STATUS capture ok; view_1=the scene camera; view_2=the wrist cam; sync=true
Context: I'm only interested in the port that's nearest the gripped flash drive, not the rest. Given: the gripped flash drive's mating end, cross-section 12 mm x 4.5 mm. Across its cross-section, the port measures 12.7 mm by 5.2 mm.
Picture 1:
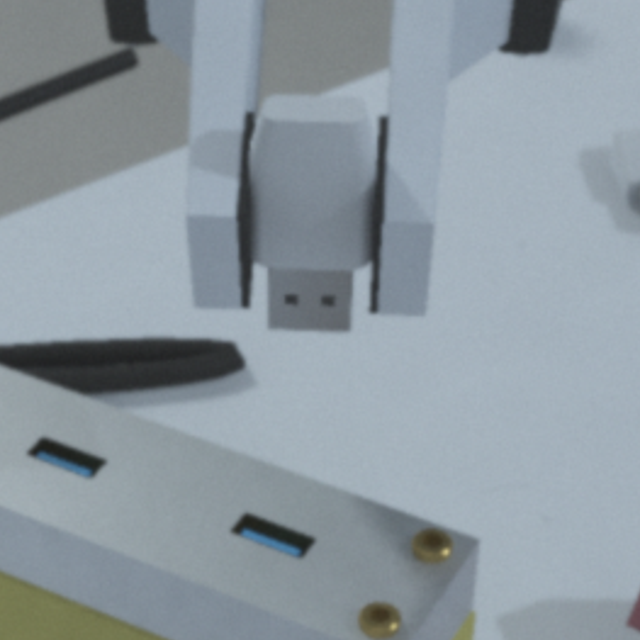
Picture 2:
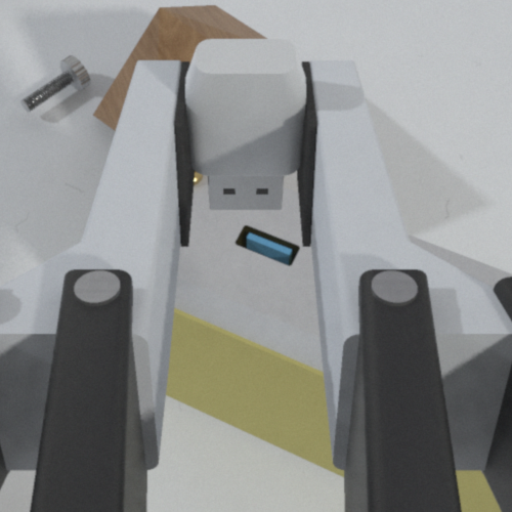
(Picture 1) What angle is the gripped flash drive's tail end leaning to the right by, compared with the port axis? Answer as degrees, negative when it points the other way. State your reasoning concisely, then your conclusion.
Lower end at (309, 322)
30 mm back along its center line: (313, 142)
If it were straight, that would be at (313, 142)
The difference has a component of 0.0 px to the left
At about 7.52 px/mm, that's 0.0 / 7.52 = 0.0 mm
Its tail end leans asin(0.0 / 30) = 0° that way
=> 0
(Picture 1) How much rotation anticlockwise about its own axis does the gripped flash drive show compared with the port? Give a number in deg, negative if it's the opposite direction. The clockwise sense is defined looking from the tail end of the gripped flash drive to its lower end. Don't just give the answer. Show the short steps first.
Across its lower end, its midline runs from (268, 321) to (351, 324)
Matched to the port, that would run from (273, 310) to (346, 334)
So it's rolled about 25° anticlockwise
=> 25
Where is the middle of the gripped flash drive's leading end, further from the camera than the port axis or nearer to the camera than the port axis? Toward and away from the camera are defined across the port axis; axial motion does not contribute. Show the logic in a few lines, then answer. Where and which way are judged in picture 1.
Picture 1: lower end at (309, 322), port at (273, 535)
Picture 2: lower end at (245, 199), port at (267, 245)
Let g be the gap along the axis, d the offset away from picture 1's camera, and s the offset to the right in picture 1
s ≈ 4.9 mm
In picture 1 it looks 30.7 mm out along the axis: 0.72 g + 0.69 d - 0.01 s = 30.7
In picture 2 it looks 7.5 mm out along the axis: 0.5 g - 0.86 d - 0.09 s = 7.5
Solving: g = 33.1 mm, d = 10.0 mm
=> further
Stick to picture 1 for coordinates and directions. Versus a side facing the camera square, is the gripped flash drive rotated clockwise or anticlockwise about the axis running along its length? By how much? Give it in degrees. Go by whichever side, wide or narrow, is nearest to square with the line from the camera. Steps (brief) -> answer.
Across its lower end, its midline runs from (268, 321) to (351, 324)
Square to the camera, that would run from (268, 322) to (351, 323)
So it's rolled about 2° clockwise
=> 2° clockwise
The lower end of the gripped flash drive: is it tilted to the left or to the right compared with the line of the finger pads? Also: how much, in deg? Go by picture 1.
0°
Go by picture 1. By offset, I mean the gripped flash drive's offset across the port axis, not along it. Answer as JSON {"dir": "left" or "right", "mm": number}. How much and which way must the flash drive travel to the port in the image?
{"dir": "left", "mm": 4.9}
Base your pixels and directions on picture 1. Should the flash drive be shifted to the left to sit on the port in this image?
Yes
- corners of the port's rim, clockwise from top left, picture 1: (245, 511), (317, 538), (301, 559), (228, 531)
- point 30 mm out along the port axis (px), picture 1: (274, 382)
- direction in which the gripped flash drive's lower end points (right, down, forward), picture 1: [0.03, 0.69, 0.72]
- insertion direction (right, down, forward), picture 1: [0.03, 0.69, 0.72]
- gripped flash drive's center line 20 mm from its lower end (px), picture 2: (245, 125)
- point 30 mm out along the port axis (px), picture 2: (270, 159)
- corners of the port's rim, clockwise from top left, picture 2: (244, 224), (301, 246), (291, 267), (234, 243)
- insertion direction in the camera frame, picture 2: [0.00, 0.60, 0.80]
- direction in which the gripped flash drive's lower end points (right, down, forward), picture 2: [0.00, 0.60, 0.80]
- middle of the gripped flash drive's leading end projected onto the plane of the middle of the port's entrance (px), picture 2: (245, 290)
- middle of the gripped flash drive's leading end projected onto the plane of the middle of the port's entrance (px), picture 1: (305, 491)
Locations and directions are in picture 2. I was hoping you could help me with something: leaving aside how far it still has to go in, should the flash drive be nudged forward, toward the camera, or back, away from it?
back
